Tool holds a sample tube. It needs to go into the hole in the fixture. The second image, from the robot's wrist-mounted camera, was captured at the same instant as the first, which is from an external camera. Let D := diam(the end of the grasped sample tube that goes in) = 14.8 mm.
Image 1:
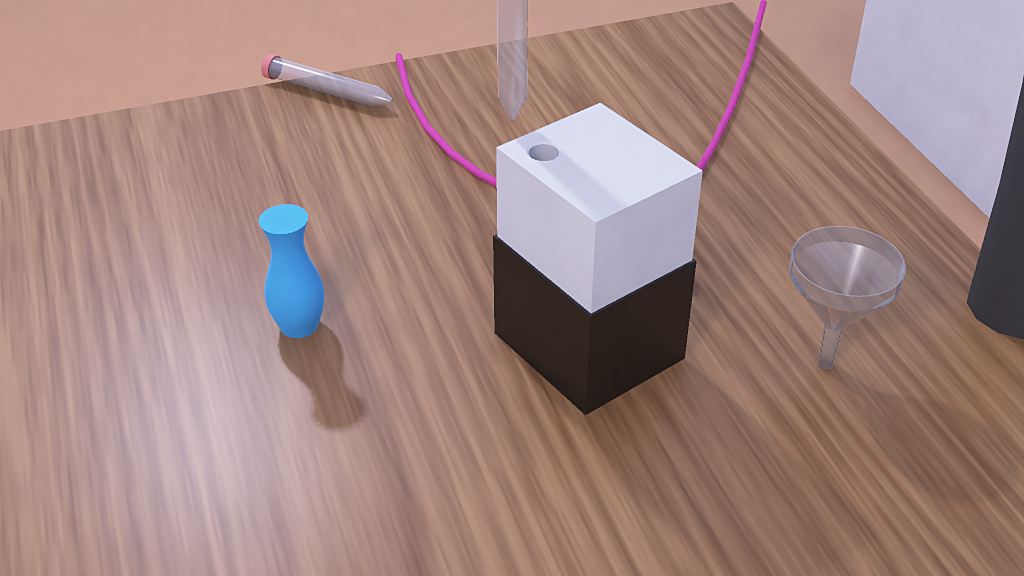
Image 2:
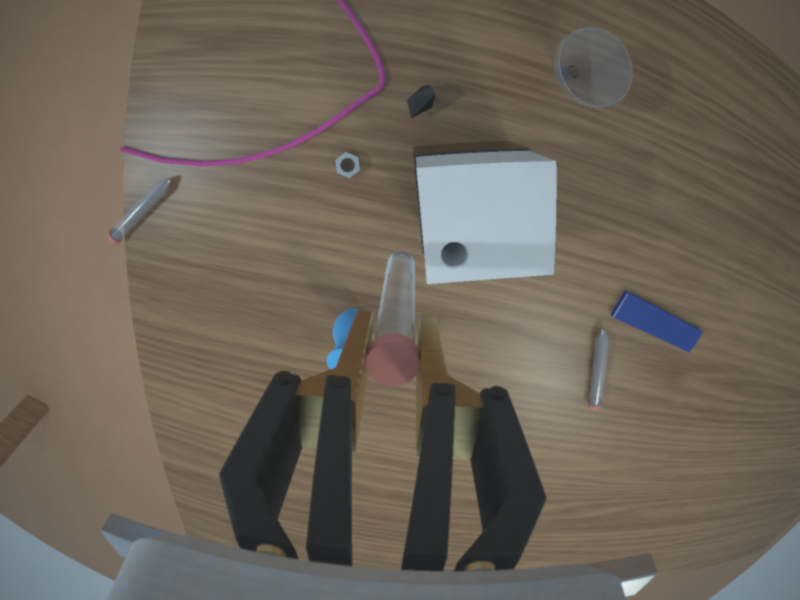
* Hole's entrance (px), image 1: (543,151)
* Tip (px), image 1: (512,117)
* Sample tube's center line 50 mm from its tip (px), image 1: (512,30)
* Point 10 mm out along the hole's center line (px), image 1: (544,134)
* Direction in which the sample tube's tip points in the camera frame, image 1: [0.00, 0.76, 0.65]
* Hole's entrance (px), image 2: (454,255)
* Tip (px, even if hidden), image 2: (401,256)
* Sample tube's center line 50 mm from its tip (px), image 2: (398,294)
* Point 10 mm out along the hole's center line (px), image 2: (455,261)
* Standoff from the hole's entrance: 0.0031 m
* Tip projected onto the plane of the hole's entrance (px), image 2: (401,254)
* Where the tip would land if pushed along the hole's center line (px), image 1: (512,122)

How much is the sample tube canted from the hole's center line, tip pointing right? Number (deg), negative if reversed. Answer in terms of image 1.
-0.3

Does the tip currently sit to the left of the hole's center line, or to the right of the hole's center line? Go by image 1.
Left

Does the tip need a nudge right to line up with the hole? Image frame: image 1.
Yes

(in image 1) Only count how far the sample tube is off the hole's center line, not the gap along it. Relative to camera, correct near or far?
Near

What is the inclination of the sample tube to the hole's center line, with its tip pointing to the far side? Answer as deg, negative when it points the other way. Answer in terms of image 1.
-0.1
